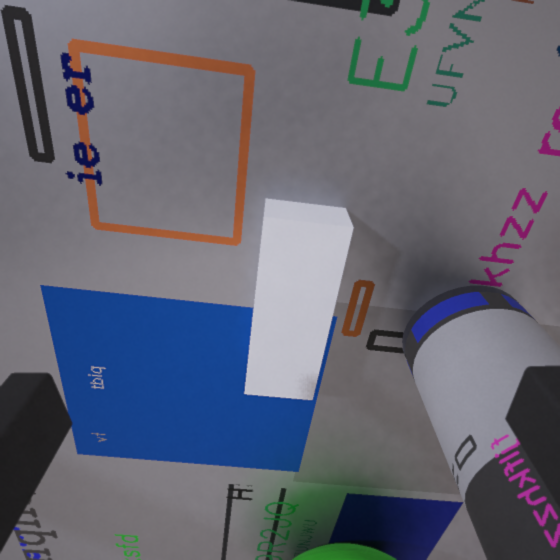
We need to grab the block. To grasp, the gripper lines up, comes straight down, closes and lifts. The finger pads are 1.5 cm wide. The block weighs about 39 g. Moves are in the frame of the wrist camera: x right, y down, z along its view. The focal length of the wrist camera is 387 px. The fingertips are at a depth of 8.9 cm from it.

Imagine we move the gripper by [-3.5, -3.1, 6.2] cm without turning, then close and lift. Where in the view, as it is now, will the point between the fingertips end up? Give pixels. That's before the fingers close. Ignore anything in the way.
[195, 269]

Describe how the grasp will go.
A finger hits the block on the way in.

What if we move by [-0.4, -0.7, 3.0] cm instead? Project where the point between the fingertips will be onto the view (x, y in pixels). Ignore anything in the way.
[272, 342]

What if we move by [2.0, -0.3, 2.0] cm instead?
[358, 363]

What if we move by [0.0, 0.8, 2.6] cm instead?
[285, 397]

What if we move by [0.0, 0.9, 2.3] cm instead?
[285, 404]

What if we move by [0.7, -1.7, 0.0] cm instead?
[319, 323]

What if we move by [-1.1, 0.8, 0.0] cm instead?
[239, 431]

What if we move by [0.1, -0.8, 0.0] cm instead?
[292, 363]

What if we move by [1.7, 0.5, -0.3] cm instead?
[362, 422]
